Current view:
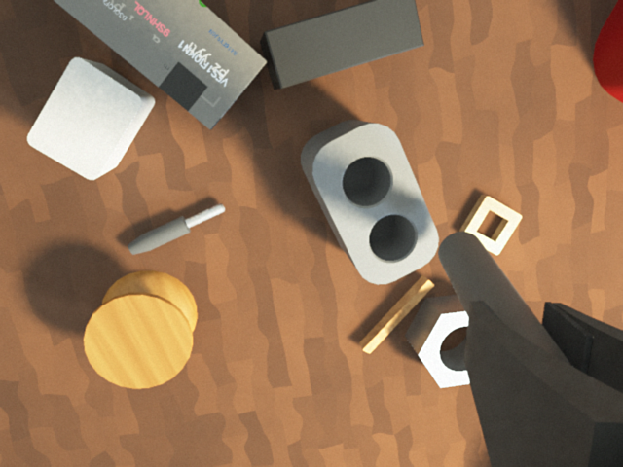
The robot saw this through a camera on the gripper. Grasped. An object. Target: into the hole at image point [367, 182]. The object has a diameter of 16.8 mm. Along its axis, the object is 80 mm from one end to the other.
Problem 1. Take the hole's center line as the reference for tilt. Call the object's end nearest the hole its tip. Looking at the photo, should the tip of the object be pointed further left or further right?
It should be pointed further left.

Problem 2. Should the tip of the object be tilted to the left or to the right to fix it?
The tip should be tilted to the left.

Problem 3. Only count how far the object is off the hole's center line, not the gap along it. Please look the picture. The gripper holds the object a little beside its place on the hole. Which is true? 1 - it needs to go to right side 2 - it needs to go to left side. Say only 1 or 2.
2

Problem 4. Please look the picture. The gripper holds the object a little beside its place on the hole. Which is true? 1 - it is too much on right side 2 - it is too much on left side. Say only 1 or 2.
1

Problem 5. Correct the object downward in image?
No

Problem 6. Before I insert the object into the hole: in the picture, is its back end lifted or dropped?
Dropped
